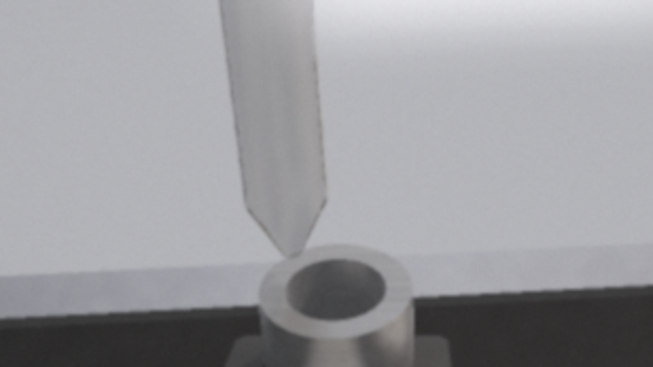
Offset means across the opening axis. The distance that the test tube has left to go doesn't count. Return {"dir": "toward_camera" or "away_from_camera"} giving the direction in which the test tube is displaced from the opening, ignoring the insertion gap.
{"dir": "away_from_camera"}
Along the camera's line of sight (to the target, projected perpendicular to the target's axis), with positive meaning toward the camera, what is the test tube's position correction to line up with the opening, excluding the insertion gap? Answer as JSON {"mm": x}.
{"mm": 4.1}
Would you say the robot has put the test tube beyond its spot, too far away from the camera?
Yes
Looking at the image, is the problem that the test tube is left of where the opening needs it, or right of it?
It's left of it.
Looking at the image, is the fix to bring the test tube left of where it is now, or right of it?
The fix is to bring it right.
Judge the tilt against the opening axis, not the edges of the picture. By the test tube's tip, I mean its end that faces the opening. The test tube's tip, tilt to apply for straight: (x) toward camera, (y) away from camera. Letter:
x
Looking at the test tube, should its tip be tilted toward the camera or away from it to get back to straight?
toward
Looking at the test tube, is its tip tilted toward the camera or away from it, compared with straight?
away
